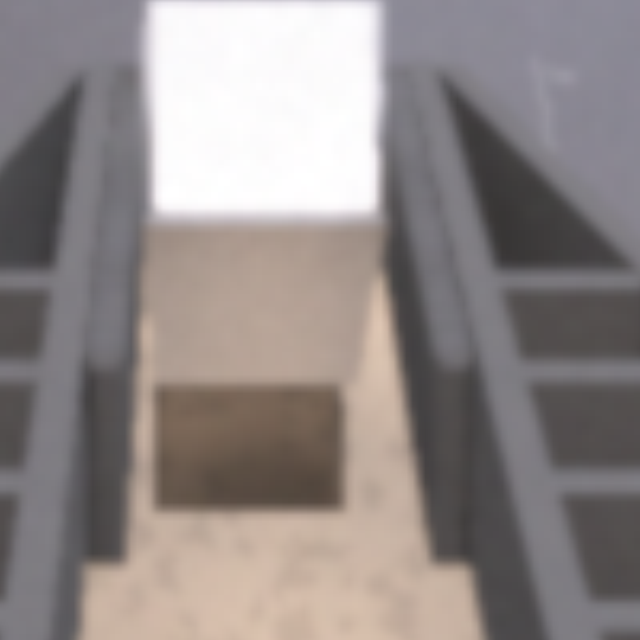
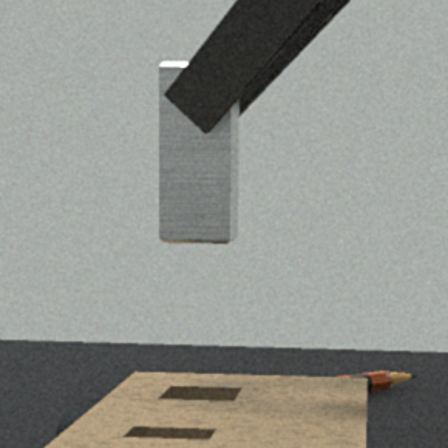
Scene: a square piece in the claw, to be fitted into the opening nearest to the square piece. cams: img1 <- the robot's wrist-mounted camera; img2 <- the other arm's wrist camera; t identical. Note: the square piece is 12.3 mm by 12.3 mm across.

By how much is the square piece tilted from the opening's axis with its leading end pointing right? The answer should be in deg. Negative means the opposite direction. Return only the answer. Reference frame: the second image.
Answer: 0
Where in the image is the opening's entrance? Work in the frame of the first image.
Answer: (248, 414)
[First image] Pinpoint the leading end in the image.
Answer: (254, 288)
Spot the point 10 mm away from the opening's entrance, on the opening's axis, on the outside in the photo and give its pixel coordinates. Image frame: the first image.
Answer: (250, 374)
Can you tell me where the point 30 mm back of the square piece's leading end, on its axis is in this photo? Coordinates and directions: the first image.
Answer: (264, 105)
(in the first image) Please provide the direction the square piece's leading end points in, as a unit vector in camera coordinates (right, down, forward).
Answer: [0.00, 0.52, 0.86]
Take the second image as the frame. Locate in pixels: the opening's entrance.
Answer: (201, 393)
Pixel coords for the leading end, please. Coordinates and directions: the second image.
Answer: (199, 241)
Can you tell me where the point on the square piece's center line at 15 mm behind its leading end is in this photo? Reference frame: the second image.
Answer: (200, 155)
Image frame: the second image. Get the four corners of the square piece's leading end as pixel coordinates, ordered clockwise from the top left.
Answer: (163, 242), (174, 239), (233, 240), (226, 243)
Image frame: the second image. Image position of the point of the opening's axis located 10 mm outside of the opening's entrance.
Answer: (201, 338)
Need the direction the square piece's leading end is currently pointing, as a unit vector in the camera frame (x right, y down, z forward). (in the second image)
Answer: [-0.01, 0.98, 0.18]
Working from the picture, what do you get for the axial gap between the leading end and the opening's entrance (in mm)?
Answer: 27.3 mm
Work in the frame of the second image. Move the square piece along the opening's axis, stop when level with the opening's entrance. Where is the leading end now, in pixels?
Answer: (199, 393)
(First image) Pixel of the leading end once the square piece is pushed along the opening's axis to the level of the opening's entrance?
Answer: (248, 408)
